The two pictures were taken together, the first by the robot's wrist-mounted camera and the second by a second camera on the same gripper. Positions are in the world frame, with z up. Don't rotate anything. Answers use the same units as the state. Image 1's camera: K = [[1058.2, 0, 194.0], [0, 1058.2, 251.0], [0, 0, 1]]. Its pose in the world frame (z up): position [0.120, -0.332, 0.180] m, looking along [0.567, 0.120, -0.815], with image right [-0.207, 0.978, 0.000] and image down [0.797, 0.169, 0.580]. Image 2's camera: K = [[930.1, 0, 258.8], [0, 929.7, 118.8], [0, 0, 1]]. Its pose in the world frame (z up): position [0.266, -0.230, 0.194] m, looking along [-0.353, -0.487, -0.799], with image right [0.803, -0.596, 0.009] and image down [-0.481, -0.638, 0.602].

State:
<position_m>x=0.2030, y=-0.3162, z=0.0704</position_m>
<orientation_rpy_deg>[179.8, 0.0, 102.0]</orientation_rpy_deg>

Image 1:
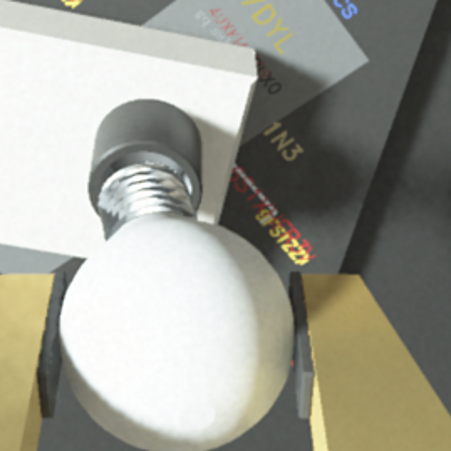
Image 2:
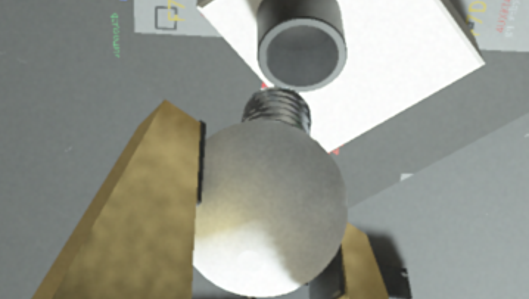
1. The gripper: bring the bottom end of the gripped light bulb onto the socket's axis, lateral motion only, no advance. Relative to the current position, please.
x=0.0071, y=0.0009, z=0.0000
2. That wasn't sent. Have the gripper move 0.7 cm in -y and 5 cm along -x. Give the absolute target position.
x=0.1530, y=-0.3232, z=0.0704
